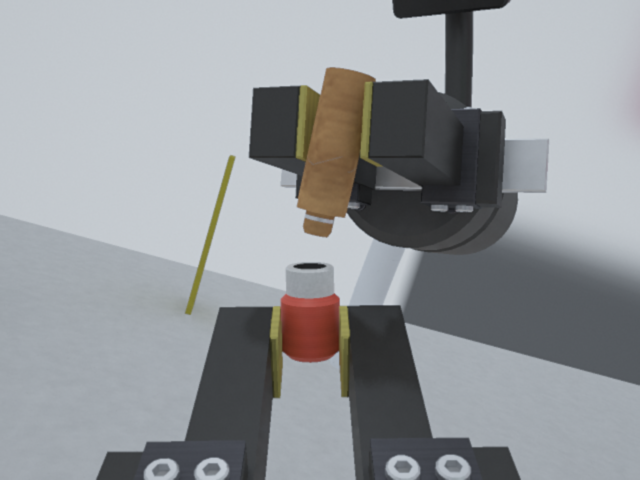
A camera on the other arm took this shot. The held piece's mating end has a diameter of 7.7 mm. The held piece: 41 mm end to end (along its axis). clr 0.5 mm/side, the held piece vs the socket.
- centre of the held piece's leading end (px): [315, 234]
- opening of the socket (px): [309, 266]
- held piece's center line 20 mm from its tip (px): [332, 158]
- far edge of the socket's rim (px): [309, 262]
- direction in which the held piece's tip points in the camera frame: [-0.21, 0.97, 0.10]
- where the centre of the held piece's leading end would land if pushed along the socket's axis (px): [316, 266]
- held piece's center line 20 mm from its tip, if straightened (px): [314, 156]

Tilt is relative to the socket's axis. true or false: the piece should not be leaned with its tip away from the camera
false

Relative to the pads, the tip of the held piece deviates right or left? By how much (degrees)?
11° left

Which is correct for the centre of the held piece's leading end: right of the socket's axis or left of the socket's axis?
right

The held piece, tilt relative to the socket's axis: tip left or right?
left
